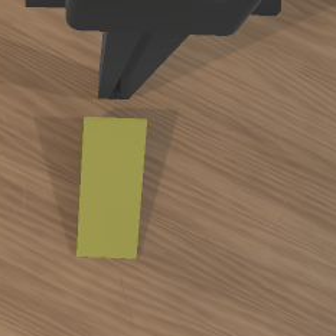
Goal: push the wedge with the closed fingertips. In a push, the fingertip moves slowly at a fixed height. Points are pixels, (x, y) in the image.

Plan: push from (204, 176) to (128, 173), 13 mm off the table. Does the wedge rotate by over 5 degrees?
No.
